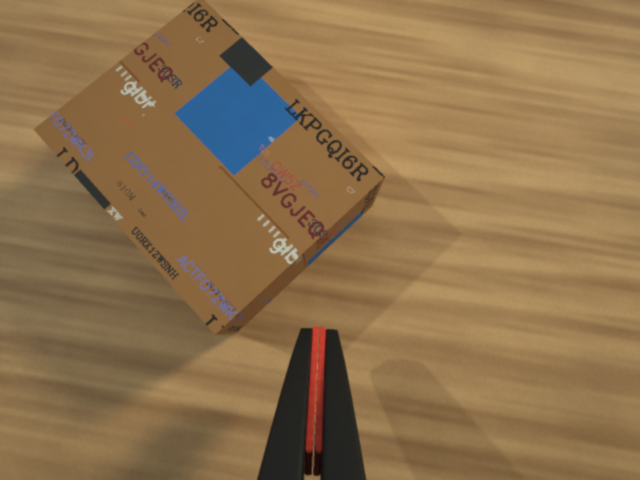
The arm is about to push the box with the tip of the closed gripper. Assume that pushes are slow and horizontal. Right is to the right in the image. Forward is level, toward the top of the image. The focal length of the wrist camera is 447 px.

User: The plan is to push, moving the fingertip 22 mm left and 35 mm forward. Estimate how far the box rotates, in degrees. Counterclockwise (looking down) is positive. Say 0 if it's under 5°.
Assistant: 0

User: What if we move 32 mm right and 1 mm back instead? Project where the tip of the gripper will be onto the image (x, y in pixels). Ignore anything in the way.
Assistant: [450, 341]

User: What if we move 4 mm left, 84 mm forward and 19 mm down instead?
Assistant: [306, 71]

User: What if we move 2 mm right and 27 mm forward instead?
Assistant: [326, 231]

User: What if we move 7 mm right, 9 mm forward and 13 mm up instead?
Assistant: [348, 298]

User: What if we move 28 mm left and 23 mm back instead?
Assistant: [201, 439]
